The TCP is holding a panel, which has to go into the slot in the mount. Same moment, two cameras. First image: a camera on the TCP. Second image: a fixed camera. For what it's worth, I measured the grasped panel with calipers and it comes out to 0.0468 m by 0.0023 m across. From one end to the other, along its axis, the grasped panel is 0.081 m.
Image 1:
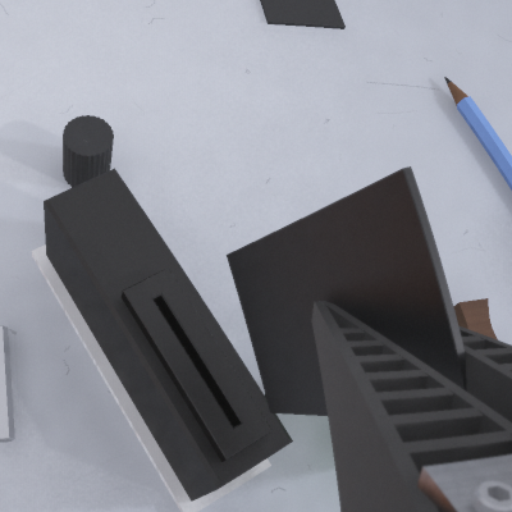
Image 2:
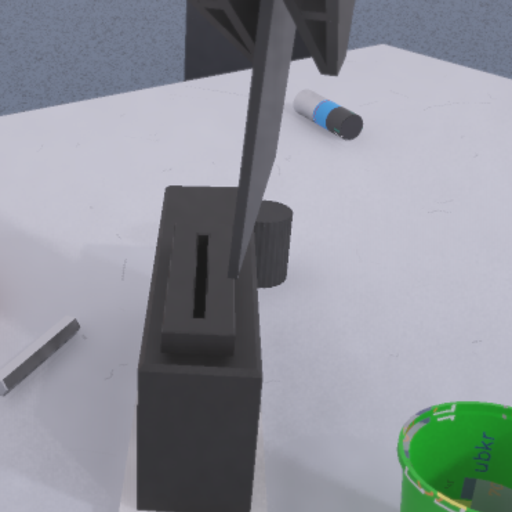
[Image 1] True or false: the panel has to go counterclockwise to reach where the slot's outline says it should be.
True.

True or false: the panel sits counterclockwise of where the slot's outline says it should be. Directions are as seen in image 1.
False.

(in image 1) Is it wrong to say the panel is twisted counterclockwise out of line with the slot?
Yes

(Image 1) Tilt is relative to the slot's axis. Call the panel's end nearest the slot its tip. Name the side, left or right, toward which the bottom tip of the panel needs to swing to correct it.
right

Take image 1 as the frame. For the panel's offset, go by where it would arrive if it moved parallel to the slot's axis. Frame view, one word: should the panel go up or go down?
down

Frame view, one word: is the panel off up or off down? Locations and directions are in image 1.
up

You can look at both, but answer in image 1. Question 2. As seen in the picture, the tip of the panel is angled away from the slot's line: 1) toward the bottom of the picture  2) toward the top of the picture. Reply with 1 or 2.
2

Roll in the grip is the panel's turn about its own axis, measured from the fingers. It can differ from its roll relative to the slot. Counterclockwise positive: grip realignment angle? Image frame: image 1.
-16°

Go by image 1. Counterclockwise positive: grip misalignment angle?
+16°

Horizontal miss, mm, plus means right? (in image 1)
12.6 mm

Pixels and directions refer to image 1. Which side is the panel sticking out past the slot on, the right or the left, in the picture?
right
